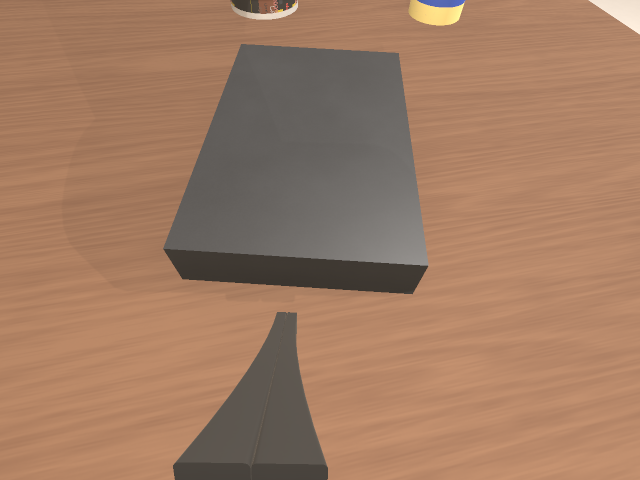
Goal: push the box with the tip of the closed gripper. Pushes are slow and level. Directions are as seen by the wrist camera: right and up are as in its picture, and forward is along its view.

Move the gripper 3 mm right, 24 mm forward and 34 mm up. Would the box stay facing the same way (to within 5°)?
Yes.

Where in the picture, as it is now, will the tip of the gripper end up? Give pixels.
(298, 234)

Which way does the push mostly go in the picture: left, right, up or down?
up

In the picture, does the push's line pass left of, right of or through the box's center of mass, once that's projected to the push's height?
Through it

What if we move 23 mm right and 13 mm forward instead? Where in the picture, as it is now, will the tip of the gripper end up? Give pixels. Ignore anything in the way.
(342, 313)

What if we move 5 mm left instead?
(275, 320)

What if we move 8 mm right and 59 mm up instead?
(306, 170)

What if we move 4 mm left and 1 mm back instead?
(277, 321)

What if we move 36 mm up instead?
(287, 228)
